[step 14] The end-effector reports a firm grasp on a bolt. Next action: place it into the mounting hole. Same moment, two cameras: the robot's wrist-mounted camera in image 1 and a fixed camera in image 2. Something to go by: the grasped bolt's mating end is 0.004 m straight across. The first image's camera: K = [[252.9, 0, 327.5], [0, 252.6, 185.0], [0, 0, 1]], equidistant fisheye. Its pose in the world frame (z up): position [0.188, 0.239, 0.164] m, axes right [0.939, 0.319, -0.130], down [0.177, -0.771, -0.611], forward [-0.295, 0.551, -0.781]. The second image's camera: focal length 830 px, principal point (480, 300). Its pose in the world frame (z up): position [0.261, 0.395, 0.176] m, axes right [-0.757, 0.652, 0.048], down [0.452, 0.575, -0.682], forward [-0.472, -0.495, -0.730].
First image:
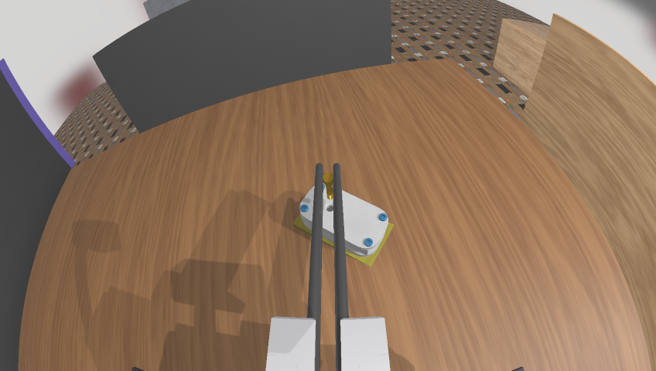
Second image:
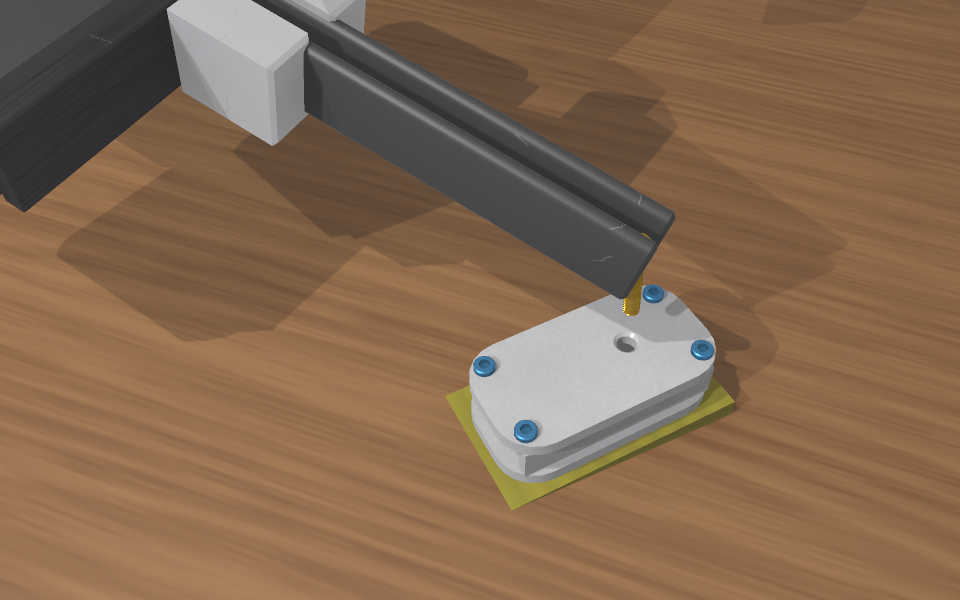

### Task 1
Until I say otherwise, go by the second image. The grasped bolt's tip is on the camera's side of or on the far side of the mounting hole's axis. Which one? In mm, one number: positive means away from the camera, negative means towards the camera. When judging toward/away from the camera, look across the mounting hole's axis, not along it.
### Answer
-0.9
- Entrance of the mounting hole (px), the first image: (329, 207)
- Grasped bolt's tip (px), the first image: (330, 197)
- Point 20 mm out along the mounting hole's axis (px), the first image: (328, 191)
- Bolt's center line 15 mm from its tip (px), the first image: (328, 184)
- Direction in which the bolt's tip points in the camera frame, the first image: [0.06, 0.54, 0.84]
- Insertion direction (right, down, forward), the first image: [0.06, 0.58, 0.81]
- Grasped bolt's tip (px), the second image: (631, 310)
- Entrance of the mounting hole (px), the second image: (626, 342)
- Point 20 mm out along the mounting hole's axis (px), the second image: (635, 288)
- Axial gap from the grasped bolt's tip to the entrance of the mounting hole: 13.2 mm
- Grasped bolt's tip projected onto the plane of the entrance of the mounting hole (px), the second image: (625, 344)
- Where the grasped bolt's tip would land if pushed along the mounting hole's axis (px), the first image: (331, 207)

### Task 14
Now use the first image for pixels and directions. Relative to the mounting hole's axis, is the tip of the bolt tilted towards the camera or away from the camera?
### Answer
Away
